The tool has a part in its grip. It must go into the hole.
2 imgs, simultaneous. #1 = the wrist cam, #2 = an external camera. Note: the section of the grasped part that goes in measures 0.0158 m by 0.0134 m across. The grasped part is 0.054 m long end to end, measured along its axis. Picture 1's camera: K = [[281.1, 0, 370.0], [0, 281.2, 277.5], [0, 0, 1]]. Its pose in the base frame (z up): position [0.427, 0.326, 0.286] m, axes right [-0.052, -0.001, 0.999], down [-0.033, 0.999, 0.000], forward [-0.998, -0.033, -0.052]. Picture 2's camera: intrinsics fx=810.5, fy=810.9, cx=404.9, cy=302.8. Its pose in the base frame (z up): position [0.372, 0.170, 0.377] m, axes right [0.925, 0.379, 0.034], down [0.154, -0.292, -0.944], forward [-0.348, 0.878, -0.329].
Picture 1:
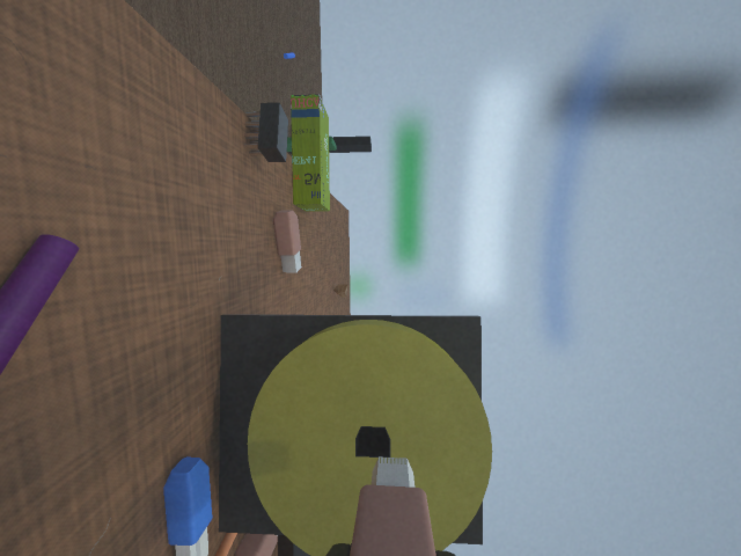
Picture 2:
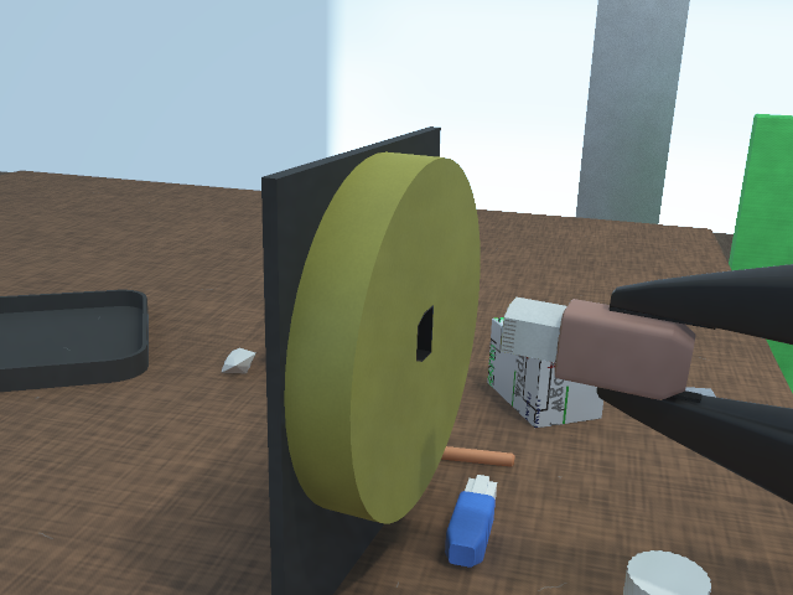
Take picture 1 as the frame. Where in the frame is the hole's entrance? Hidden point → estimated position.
(372, 441)
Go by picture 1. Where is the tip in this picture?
(392, 474)
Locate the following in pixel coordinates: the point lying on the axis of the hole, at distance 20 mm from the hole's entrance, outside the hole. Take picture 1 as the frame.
(370, 468)
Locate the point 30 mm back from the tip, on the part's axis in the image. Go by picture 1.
(392, 546)
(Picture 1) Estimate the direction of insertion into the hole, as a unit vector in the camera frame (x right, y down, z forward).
[0.05, 0.02, 1.00]
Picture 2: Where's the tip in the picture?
(507, 327)
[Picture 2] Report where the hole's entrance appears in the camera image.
(424, 335)
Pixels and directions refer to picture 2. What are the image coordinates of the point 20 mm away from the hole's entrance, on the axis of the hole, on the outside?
(483, 346)
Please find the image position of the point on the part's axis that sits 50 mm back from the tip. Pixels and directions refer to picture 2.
(675, 359)
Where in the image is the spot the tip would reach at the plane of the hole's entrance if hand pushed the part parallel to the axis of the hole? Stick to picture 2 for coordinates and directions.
(422, 313)
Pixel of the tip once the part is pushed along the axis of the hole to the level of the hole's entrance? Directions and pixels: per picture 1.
(391, 435)
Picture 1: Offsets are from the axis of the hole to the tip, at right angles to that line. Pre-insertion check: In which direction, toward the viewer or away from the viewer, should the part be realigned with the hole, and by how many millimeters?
Away from the viewer, 3 mm
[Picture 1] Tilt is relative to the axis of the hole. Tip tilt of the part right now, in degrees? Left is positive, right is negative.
-2°
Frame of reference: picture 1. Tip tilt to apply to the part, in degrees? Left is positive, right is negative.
+2°
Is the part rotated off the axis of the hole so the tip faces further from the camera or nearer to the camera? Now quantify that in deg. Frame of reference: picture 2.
0°
